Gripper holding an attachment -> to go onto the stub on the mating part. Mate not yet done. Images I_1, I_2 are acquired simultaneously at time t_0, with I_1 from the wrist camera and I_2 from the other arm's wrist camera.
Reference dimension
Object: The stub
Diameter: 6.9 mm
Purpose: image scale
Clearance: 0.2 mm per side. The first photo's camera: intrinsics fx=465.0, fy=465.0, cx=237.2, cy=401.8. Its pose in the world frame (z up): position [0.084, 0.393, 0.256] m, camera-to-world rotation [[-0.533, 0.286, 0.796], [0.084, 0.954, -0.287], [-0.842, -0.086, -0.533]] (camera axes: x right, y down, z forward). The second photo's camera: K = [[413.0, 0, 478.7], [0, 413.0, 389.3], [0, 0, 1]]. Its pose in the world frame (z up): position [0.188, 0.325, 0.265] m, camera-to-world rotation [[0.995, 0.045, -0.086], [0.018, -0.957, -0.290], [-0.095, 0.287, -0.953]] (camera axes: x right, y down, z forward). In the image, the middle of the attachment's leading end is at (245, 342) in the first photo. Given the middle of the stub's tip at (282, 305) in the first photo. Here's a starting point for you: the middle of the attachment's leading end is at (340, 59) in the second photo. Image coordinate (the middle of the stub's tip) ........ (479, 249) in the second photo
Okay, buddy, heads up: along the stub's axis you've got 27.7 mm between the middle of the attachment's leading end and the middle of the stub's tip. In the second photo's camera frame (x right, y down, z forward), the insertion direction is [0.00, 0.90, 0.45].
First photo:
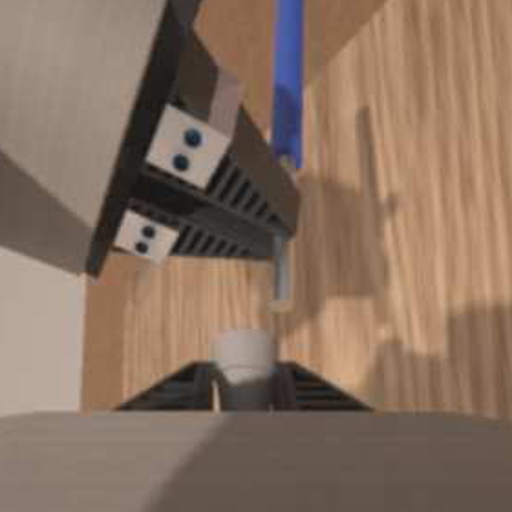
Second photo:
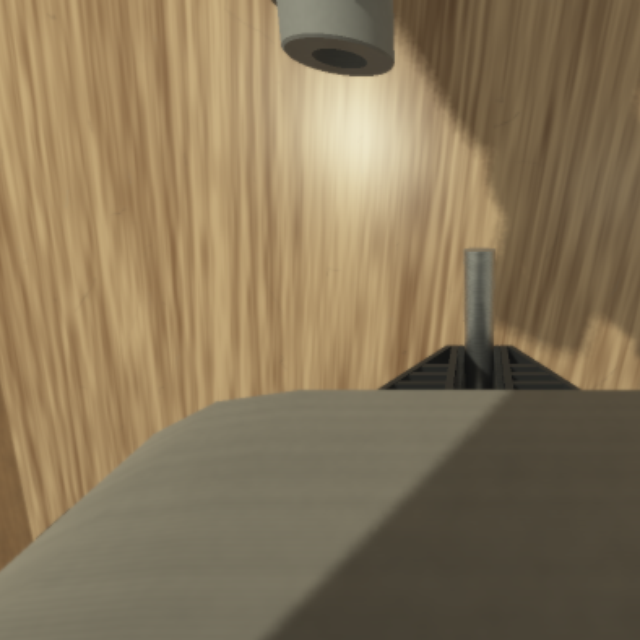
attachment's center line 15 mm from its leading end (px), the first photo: (245, 406)
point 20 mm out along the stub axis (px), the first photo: (280, 366)
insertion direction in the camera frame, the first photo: [0.06, -0.93, 0.37]
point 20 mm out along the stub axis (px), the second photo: (479, 139)
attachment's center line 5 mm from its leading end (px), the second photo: (337, 12)
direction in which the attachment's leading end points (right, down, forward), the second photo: [-0.05, 0.93, 0.37]
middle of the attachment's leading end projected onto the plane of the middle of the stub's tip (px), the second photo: (364, 267)
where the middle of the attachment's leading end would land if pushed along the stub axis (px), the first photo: (251, 243)
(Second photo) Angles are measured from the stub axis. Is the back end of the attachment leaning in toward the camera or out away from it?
away
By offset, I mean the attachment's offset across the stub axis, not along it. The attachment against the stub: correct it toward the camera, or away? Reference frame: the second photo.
away
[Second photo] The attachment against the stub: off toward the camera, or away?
toward the camera
